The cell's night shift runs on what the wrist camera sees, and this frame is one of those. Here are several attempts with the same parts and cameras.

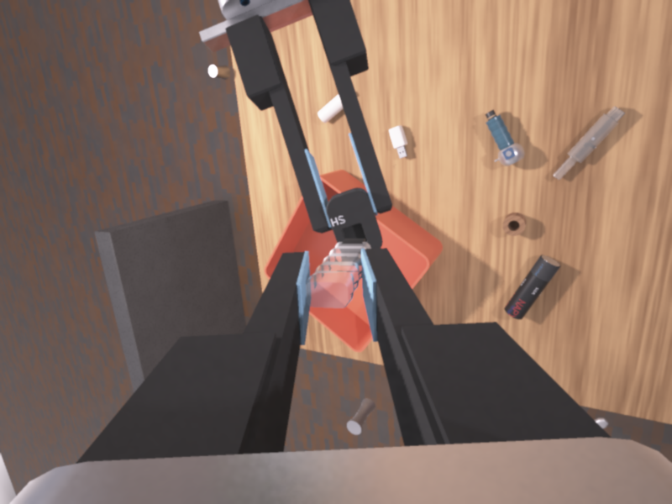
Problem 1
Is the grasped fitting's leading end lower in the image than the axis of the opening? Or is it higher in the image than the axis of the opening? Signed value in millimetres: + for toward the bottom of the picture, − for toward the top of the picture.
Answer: 1.8

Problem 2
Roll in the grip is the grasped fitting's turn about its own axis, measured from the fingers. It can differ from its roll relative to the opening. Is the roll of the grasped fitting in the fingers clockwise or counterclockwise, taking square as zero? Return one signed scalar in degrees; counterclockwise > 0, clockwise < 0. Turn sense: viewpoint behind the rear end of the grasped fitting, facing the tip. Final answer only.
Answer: 0

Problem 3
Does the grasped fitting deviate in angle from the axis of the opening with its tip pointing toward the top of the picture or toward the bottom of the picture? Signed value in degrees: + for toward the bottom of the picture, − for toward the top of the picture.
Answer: -2

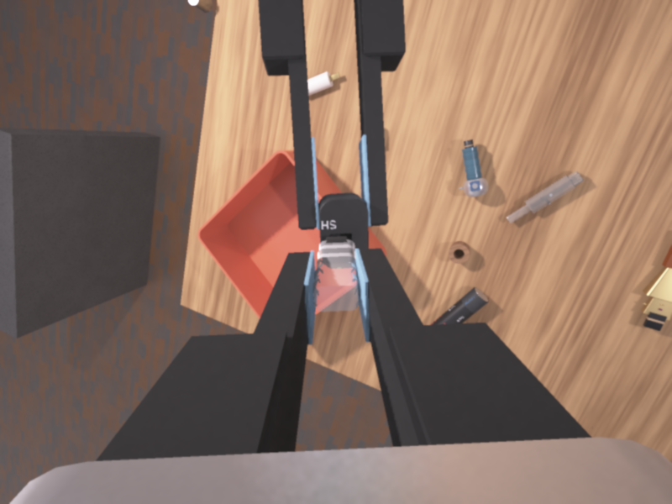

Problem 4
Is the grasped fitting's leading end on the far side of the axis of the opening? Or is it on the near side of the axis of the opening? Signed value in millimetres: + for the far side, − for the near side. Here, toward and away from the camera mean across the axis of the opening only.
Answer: -0.6

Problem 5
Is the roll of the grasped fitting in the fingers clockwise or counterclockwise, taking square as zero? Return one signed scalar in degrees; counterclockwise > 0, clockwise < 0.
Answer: 0

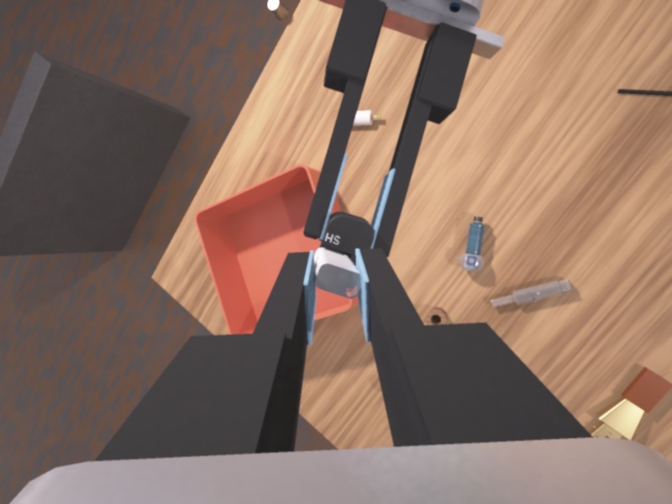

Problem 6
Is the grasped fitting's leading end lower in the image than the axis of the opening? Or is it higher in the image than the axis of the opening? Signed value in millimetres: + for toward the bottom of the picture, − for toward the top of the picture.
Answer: -1.5

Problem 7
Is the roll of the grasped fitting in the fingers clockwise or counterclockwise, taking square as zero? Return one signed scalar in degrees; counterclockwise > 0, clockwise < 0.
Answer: -21

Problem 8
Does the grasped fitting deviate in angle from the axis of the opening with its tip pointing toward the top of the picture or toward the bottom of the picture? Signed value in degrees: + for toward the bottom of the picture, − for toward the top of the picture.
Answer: 7

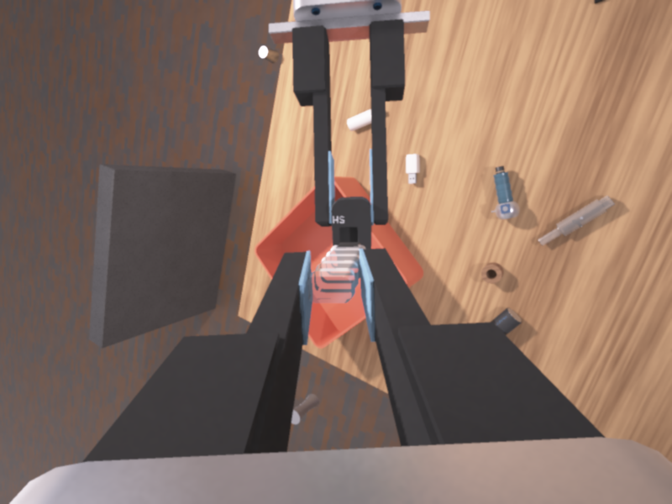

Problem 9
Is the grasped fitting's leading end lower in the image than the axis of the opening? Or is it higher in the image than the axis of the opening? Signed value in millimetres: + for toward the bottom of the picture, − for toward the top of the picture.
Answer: -0.8

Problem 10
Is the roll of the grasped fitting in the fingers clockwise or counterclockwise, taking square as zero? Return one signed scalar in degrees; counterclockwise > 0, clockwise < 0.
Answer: 0

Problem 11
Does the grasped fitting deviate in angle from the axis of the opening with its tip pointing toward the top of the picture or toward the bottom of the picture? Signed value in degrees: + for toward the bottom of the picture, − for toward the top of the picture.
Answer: 0
